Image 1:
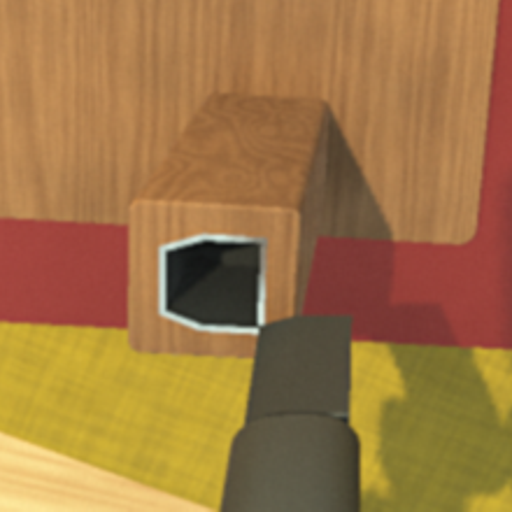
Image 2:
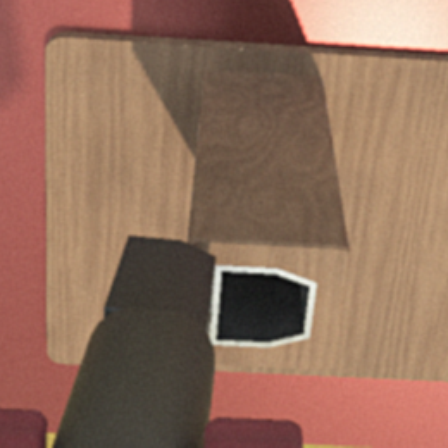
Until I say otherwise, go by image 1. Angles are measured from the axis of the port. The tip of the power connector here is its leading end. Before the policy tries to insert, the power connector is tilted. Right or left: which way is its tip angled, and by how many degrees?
Left, 6.2 degrees
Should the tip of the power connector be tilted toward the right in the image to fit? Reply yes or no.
yes
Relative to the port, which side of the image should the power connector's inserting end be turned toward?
Right
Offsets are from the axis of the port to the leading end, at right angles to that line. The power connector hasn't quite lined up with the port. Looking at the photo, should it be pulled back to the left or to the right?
It should be pulled back to the left.
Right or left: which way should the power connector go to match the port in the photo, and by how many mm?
Left, 15.3 mm
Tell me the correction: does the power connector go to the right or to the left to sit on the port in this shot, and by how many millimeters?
To the left, 15.3 millimeters
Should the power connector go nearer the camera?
Yes
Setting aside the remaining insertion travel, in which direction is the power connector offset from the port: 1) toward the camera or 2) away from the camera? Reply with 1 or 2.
2
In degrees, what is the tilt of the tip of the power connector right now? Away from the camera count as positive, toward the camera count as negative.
-10.8°
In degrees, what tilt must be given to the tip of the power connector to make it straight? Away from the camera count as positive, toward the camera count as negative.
+10.8°
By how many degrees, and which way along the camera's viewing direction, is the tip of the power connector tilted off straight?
10.8° toward the camera
